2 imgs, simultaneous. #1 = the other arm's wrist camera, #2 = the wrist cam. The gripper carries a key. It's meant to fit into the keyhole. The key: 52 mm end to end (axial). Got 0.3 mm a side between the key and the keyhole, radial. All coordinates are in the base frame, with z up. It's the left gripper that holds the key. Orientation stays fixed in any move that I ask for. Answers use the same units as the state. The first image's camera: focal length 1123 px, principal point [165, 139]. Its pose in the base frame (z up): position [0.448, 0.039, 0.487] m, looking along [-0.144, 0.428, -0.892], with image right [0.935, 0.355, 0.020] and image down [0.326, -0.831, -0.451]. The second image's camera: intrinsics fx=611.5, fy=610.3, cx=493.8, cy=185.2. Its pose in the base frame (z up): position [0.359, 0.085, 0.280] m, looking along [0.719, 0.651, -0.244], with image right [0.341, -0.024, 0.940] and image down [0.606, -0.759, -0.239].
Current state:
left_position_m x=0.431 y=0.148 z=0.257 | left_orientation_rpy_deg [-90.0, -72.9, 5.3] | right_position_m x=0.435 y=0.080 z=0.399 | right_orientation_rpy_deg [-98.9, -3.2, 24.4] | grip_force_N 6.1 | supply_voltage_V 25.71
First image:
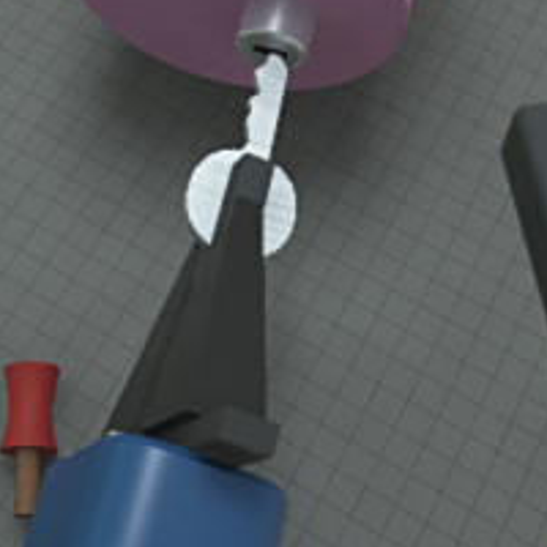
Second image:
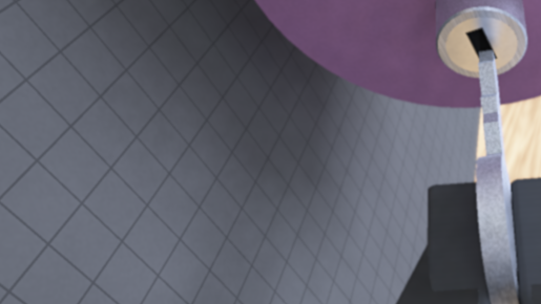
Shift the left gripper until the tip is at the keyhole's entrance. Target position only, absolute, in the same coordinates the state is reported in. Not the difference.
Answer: x=0.430 y=0.150 z=0.257
